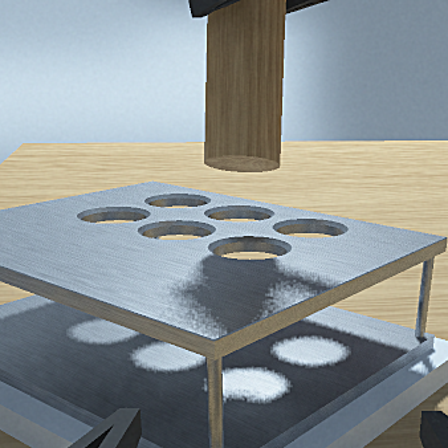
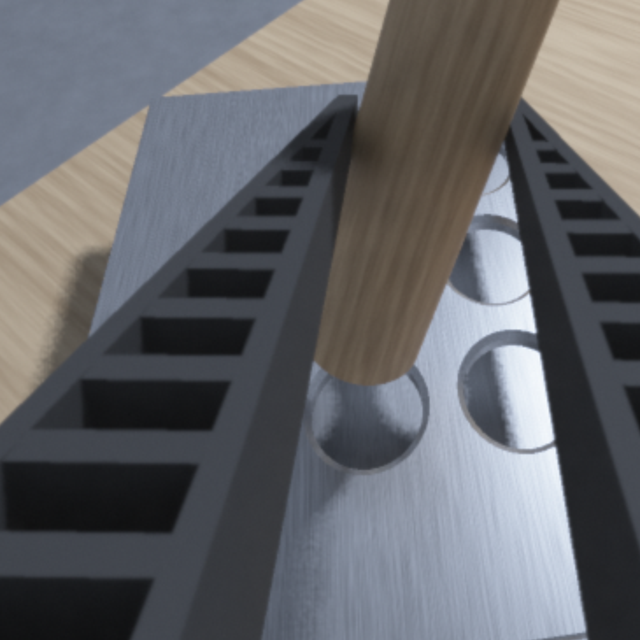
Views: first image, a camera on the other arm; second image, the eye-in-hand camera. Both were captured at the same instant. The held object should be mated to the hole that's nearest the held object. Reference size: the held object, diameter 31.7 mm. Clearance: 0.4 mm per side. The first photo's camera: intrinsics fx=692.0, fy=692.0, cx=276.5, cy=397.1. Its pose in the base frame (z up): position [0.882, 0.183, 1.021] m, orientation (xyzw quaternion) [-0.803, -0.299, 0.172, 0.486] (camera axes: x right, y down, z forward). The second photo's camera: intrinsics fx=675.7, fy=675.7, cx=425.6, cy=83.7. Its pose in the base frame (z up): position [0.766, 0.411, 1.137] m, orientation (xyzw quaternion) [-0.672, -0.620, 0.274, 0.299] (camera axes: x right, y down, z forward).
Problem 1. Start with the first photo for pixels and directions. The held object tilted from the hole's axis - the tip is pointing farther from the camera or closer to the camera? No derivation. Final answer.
Closer

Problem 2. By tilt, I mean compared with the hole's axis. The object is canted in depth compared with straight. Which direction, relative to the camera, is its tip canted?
Toward the camera

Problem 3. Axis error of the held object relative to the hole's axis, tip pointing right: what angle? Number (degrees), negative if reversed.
-2.0

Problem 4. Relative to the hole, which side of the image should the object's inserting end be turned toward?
Right

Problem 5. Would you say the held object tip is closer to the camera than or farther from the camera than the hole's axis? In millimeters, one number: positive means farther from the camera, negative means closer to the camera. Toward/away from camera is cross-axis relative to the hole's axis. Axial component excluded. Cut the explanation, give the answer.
4

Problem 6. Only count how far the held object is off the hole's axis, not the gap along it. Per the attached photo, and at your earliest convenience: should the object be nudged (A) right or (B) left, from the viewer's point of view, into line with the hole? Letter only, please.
A

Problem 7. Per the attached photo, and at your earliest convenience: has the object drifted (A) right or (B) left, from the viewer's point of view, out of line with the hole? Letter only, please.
B

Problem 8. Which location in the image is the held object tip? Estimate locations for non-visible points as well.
(242, 164)

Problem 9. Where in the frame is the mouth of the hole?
(249, 247)

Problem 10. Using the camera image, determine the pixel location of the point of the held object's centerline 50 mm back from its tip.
(245, 37)

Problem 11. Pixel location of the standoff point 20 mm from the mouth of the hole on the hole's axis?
(249, 200)

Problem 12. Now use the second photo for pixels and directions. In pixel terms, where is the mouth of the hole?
(366, 405)

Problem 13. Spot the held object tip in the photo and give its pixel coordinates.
(361, 332)

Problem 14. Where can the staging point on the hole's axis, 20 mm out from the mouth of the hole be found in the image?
(362, 374)

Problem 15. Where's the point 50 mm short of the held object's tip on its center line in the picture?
(412, 180)

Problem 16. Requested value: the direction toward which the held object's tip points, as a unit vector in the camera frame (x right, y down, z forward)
[-0.27, 0.85, 0.45]

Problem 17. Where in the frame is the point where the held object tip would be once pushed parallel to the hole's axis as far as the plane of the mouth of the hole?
(368, 389)

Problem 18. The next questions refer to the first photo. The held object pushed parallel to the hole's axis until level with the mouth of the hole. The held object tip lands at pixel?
(242, 244)

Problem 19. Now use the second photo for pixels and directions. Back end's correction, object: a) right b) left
b

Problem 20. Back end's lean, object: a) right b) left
a
